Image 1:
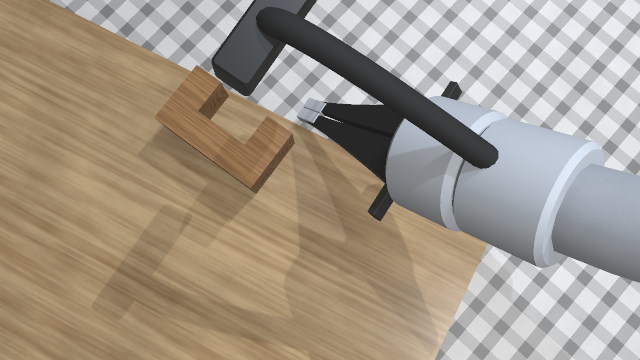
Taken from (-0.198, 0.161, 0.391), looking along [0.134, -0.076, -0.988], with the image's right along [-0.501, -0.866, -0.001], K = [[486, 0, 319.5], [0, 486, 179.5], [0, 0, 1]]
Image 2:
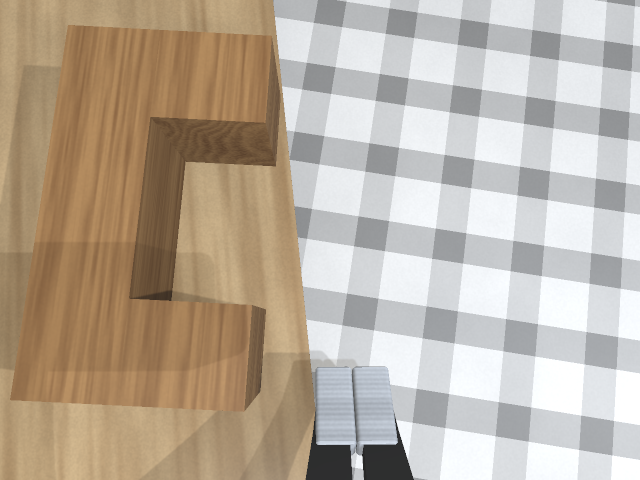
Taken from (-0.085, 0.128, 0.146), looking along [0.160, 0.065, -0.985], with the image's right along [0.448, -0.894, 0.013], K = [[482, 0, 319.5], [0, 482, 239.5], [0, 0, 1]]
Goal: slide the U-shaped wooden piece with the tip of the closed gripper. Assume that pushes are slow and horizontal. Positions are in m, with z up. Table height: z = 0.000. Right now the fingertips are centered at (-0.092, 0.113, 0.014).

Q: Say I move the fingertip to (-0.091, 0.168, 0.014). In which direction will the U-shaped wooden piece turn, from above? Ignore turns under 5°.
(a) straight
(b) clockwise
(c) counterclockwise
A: b

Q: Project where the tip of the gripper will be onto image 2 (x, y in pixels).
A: (171, 280)

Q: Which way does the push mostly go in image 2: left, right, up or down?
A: left

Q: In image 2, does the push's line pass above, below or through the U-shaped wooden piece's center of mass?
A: Below it
